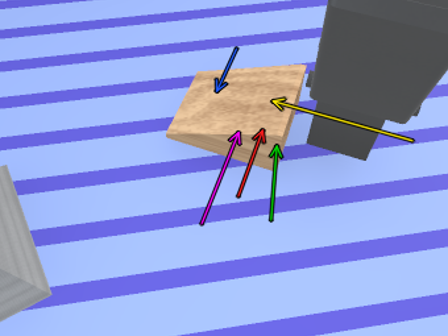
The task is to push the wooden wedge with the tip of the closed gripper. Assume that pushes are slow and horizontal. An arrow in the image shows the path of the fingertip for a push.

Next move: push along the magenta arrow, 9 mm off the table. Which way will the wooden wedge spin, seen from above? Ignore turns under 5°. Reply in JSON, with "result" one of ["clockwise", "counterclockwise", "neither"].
{"result": "neither"}
